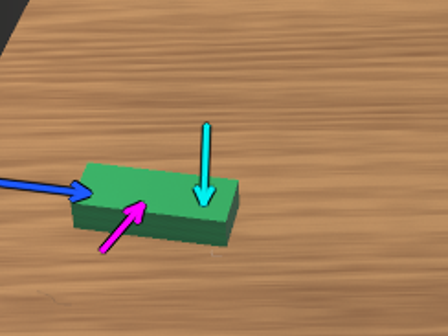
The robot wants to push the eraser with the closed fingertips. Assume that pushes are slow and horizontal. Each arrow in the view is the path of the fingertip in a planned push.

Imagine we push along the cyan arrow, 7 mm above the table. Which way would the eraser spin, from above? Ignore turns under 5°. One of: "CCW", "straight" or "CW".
CW
